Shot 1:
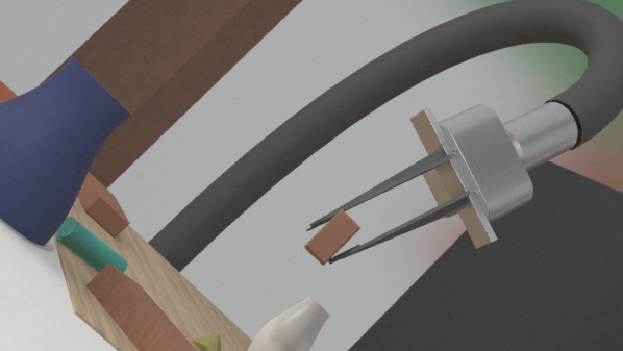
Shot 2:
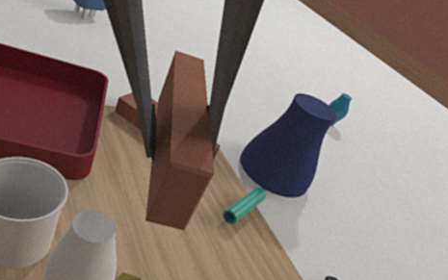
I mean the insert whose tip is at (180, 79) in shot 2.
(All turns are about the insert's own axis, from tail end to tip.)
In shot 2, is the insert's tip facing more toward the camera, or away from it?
away
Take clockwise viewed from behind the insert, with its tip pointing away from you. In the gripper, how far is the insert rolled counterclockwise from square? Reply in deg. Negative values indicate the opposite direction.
-18.1
